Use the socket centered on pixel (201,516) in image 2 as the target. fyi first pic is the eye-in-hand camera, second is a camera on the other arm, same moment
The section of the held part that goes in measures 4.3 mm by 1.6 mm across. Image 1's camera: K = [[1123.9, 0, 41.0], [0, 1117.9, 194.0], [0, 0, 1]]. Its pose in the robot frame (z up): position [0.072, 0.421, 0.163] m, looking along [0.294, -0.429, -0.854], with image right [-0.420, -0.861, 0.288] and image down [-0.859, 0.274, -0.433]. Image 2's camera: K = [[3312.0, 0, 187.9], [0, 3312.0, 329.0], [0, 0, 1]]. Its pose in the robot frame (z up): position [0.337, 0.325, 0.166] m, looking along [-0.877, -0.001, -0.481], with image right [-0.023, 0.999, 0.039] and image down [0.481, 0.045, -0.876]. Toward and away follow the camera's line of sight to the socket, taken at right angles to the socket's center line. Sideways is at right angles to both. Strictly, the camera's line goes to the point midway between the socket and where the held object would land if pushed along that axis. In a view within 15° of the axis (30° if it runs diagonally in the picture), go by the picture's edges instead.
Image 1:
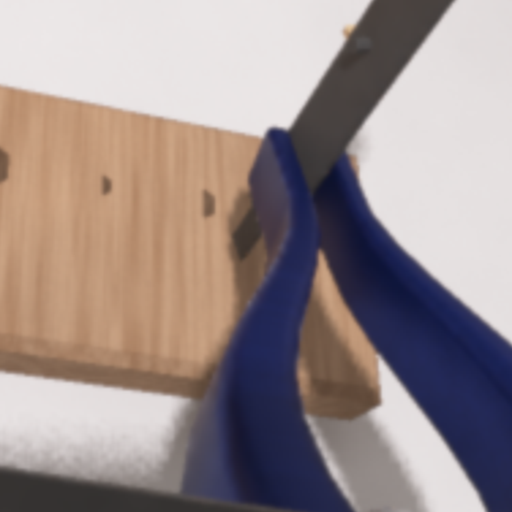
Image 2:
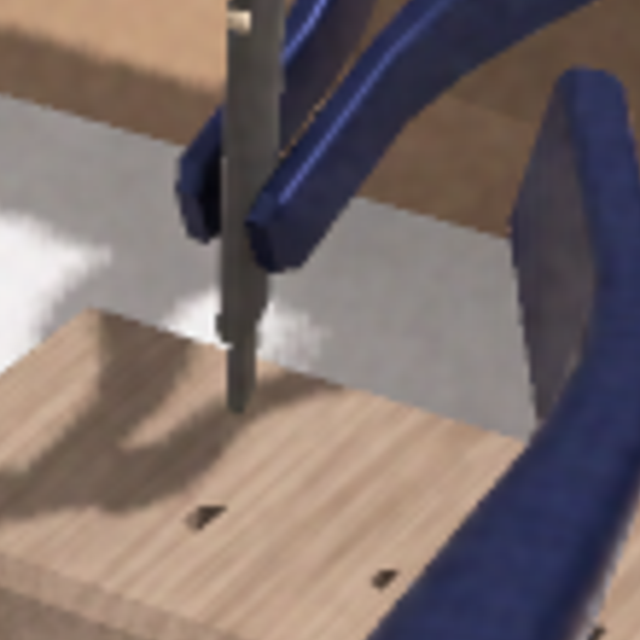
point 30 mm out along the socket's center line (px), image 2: [217, 182]
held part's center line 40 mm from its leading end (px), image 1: [366, 65]
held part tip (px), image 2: [239, 400]
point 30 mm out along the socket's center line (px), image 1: [305, 105]
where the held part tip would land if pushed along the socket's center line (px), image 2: [236, 458]
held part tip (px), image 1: [240, 248]

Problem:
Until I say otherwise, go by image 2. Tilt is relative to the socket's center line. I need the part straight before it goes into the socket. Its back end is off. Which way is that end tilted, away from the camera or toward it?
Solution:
Toward the camera.

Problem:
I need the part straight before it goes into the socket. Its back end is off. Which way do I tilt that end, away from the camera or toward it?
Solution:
Away from the camera.
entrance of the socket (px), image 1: [208, 204]

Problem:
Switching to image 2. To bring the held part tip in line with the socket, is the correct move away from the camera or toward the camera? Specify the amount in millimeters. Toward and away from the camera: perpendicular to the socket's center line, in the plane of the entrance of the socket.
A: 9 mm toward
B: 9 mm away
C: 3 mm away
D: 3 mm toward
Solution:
A
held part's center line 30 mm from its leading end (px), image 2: [253, 97]
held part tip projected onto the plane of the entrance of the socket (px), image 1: [223, 263]
